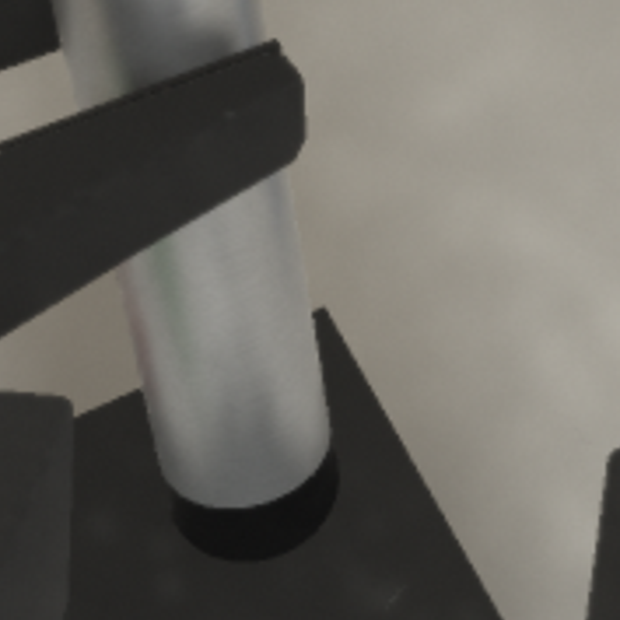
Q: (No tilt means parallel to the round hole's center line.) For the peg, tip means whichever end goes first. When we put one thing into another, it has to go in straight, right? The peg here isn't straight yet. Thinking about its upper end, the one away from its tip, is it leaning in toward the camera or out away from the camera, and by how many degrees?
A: Out away from the camera, 14 degrees.

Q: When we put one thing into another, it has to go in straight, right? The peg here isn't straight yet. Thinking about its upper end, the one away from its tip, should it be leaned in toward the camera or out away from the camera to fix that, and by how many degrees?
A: In toward the camera, 14 degrees.
